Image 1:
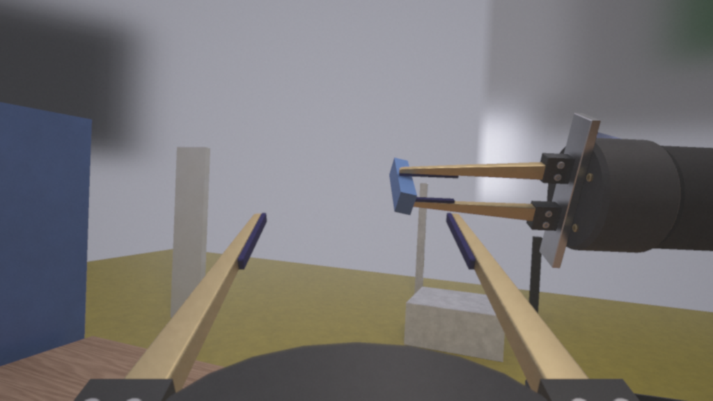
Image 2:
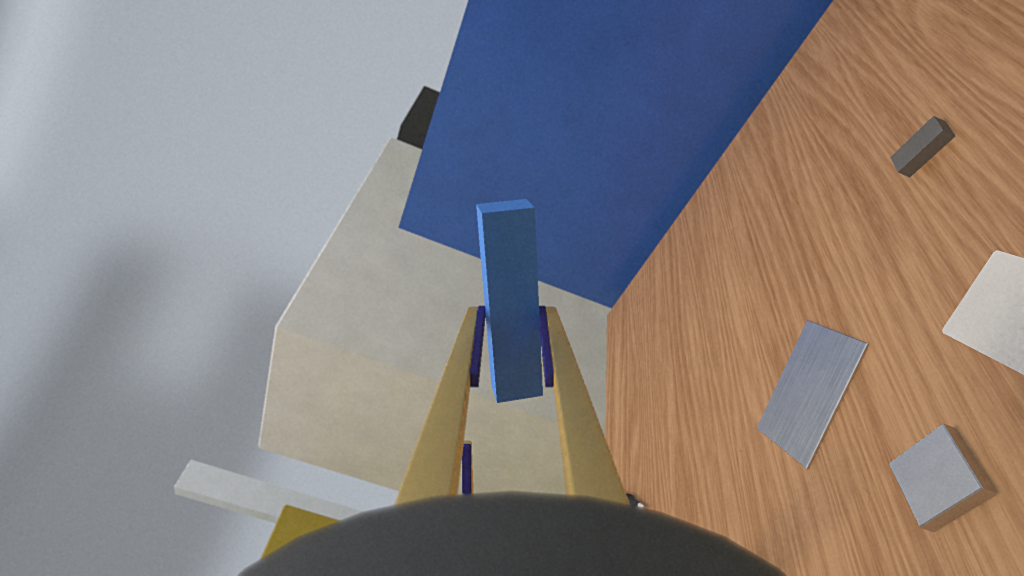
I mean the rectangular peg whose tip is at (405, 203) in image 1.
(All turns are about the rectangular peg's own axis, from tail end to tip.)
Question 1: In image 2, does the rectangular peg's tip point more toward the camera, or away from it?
Away
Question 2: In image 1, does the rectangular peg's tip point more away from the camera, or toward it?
Toward
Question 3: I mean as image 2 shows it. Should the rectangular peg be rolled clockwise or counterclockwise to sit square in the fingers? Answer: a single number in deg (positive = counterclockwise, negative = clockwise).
-11
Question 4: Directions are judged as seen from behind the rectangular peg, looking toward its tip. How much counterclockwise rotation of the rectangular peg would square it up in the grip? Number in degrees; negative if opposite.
-11
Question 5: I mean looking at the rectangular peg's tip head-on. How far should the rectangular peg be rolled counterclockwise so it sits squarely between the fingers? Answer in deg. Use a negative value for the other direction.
11
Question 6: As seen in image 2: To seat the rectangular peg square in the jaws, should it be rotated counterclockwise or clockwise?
Clockwise
